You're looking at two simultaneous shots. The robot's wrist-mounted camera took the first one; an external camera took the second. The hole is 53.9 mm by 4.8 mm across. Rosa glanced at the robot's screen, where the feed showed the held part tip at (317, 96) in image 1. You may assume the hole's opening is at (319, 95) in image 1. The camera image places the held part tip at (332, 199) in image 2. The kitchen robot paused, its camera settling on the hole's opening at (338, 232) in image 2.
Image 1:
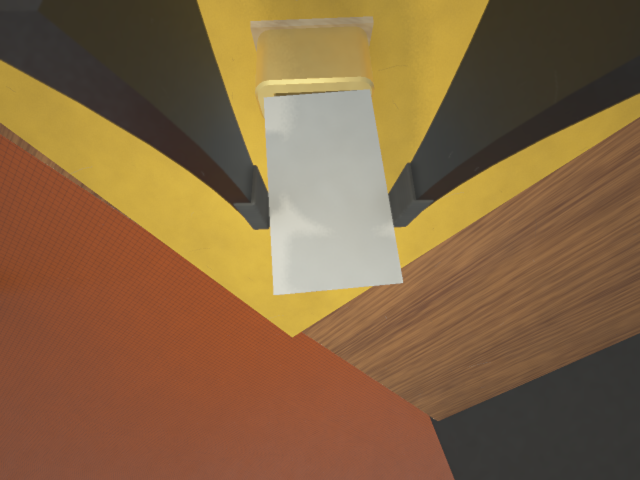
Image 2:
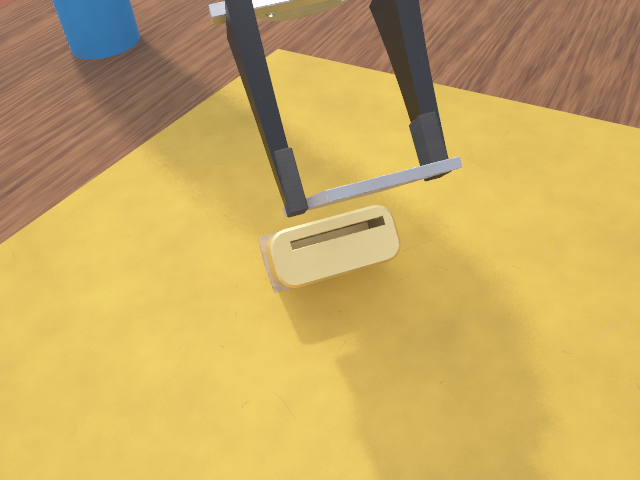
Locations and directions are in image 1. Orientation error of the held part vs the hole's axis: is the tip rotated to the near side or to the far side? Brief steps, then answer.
Tip at (317, 96)
50 mm back along its center line: (327, 187)
If it were straight, that would be at (321, 184)
The difference has a component of 3.0 px to the far side
At about 1.09 px/mm, that's 3.0 / 1.09 = 2.8 mm
Its back end leans asin(2.8 / 50) = 3° that way, so its tip points to the near side
=> near side
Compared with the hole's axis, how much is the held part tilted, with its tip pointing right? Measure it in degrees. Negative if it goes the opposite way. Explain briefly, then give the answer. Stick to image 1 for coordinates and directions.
Tip at (317, 96)
50 mm back along its center line: (327, 187)
If it were straight, that would be at (321, 184)
The difference has a component of 5.5 px right
At about 2.19 px/mm, that's 5.5 / 2.19 = 2.5 mm
Its back end leans asin(2.5 / 50) = 3° that way, so its tip points left
=> -3
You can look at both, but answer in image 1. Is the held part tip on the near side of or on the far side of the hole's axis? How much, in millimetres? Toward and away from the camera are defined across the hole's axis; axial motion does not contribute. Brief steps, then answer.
Tip at (317, 96), hole at (319, 95)
Gap along the axis ≈ 19.4 mm
Pushed straight in, it lands at (315, 67)
Its miss has a component of 27.9 px to the near side
Scale that way ≈ 1.64 px/mm
Offset = 27.9 / 1.64 = 17.0 mm
=> 17.0 mm to the near side
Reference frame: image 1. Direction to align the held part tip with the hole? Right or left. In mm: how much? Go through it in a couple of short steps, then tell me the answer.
Tip at (317, 96), hole at (319, 95)
Gap along the axis ≈ 19.4 mm
Pushed straight in, it lands at (315, 67)
Its miss has a component of 2.4 px left
Scale that way ≈ 1.76 px/mm
Offset = 2.4 / 1.76 = 1.4 mm
=> 1.4 mm right
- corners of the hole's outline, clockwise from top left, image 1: (274, 93), (364, 90), (363, 97), (275, 100)
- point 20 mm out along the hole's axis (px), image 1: (320, 122)
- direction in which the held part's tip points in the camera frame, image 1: [-0.09, -0.97, 0.22]
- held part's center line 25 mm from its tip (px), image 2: (345, 195)
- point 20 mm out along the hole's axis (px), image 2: (345, 230)
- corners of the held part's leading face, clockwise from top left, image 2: (282, 208), (379, 183), (381, 191), (284, 216)
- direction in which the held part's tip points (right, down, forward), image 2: [-0.21, 0.01, 0.98]
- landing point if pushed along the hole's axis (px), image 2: (326, 204)
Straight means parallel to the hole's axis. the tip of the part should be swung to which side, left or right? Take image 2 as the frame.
right
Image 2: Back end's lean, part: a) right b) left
a
